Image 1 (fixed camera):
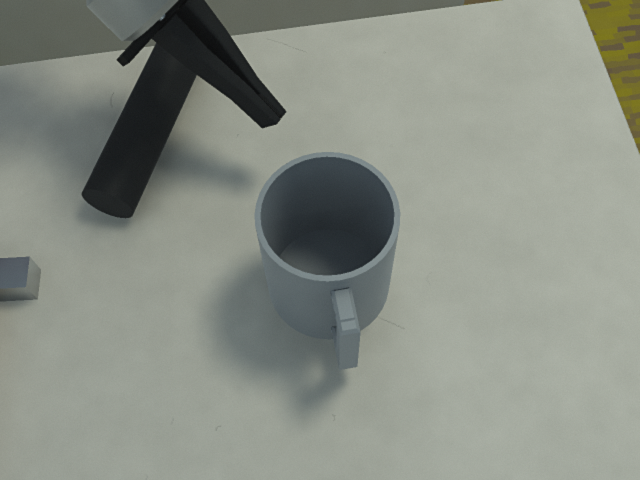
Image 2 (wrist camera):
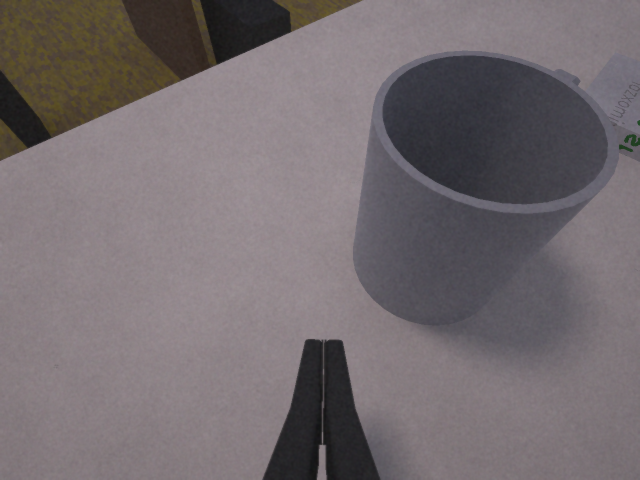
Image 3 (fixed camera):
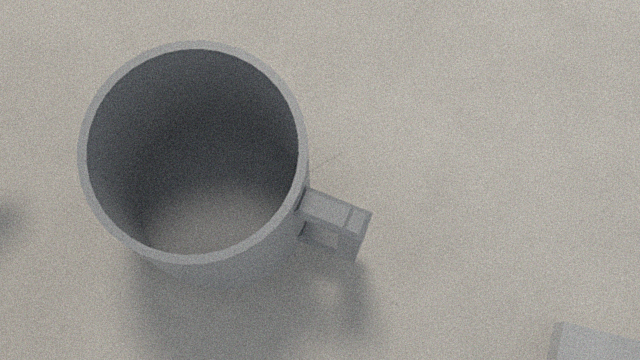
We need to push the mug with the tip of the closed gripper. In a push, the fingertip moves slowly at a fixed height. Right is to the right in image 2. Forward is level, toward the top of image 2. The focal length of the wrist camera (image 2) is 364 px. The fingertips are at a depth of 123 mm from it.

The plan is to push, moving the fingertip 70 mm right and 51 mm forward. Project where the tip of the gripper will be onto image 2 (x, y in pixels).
[493, 238]

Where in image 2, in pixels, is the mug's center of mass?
[451, 207]

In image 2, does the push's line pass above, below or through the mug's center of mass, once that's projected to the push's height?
Below it

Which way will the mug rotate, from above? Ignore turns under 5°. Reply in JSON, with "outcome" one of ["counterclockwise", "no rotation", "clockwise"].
{"outcome": "counterclockwise"}
